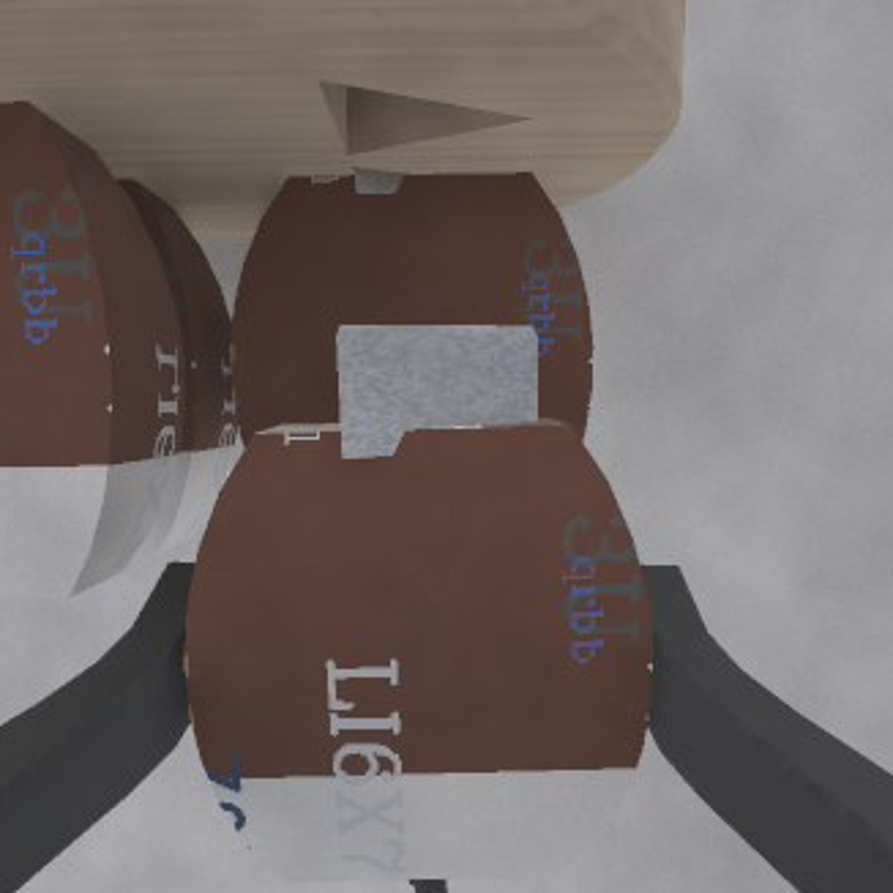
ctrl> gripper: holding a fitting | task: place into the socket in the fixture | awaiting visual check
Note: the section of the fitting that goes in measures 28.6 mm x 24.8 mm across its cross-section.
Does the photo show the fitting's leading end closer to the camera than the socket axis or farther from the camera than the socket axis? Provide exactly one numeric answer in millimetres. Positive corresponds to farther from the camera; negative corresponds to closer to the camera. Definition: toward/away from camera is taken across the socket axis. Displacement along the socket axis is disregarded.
-5
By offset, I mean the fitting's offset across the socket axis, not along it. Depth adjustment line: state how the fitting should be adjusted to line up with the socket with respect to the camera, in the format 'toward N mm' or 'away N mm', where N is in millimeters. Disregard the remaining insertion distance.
away 5 mm
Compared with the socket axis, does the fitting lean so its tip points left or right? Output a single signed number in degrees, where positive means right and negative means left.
-1
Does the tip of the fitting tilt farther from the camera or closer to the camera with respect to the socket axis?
closer
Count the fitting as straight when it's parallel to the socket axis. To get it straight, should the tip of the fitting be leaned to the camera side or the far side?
Lean it 2° to the far side.
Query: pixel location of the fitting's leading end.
(410, 329)
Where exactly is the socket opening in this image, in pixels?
(400, 121)
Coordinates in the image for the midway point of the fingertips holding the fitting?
(422, 596)
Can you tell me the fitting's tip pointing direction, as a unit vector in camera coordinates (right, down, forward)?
[-0.03, -0.98, -0.21]
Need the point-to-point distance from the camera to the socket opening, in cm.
12.7 cm
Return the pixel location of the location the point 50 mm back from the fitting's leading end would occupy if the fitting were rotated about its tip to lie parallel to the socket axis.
(415, 697)
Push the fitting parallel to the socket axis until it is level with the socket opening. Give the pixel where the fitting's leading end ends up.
(407, 109)
